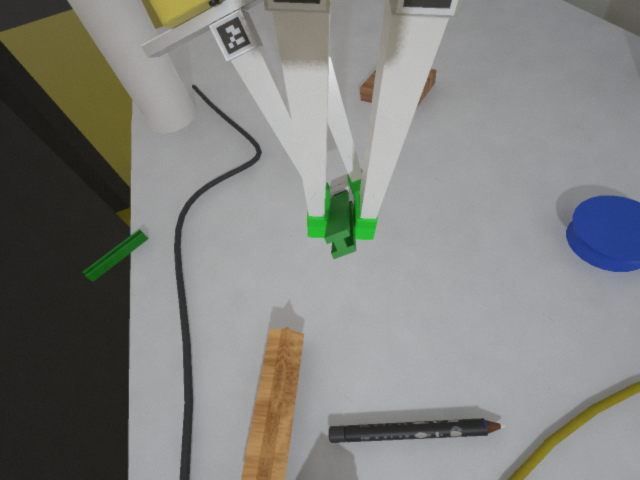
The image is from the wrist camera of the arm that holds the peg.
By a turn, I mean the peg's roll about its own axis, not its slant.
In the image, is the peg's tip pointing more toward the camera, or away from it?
Away

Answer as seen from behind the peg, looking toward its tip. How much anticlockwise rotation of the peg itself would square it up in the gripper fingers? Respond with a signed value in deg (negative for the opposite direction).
-25

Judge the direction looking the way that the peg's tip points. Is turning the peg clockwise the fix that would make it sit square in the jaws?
Yes
